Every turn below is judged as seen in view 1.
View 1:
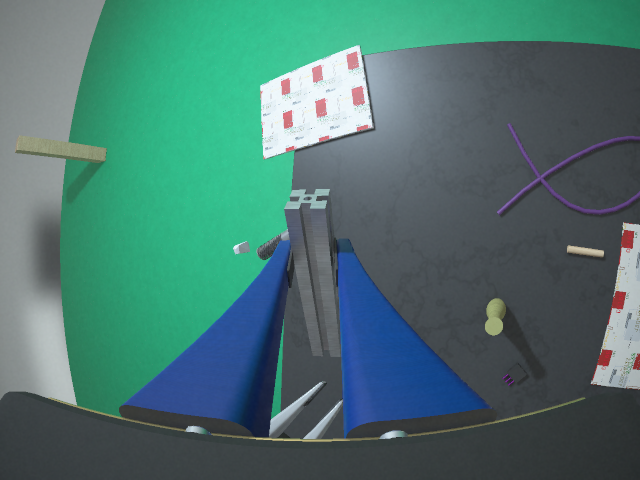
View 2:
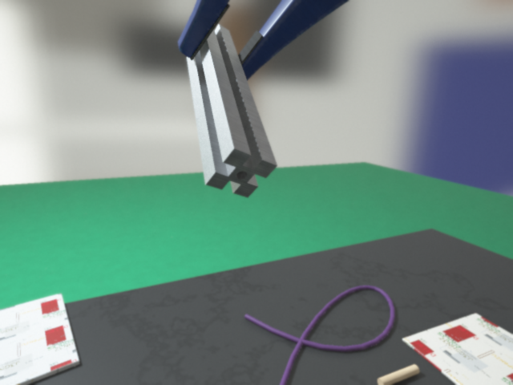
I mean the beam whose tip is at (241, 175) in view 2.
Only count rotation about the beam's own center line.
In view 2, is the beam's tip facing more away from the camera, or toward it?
Toward
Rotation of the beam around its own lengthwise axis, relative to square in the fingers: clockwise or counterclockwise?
Clockwise
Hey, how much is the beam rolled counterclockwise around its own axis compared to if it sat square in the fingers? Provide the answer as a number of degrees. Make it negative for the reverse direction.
-7
